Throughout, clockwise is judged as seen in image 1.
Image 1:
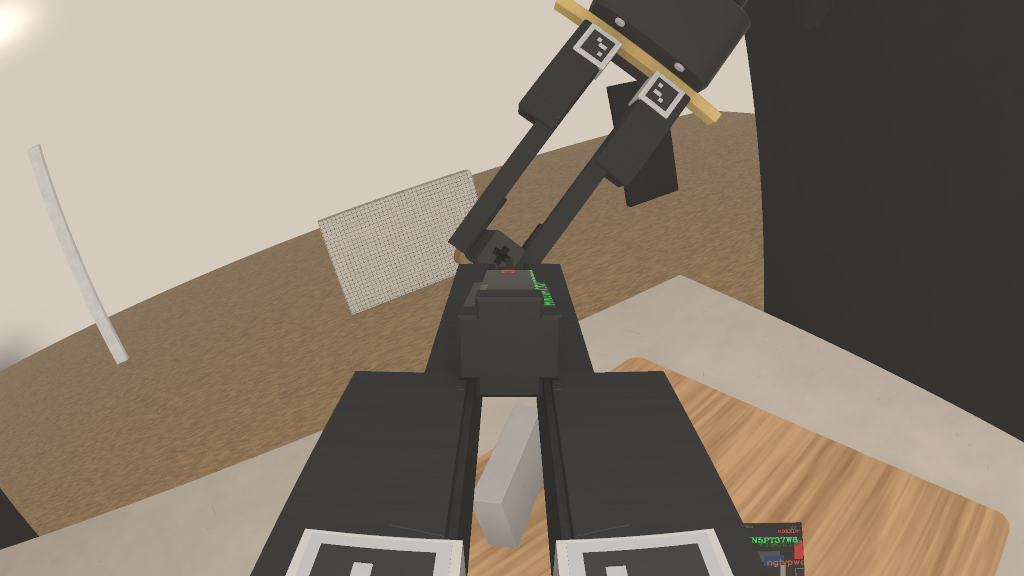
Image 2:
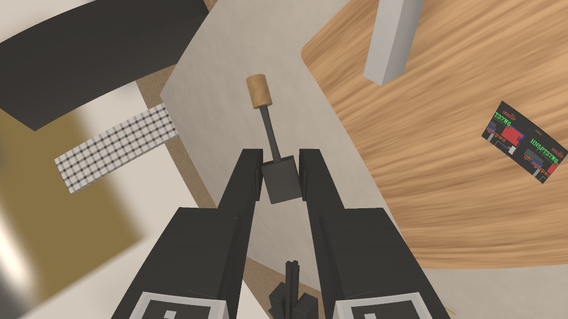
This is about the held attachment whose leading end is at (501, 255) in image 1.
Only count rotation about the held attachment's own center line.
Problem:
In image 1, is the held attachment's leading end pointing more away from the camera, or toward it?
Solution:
Toward
